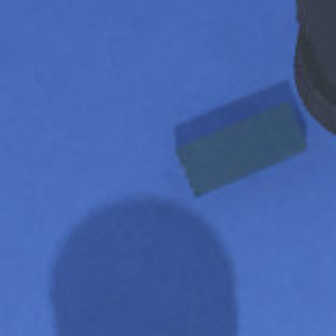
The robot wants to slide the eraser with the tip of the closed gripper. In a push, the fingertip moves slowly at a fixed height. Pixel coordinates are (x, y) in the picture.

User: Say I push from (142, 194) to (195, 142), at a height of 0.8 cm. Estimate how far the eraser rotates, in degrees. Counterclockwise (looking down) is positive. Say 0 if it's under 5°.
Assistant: -13
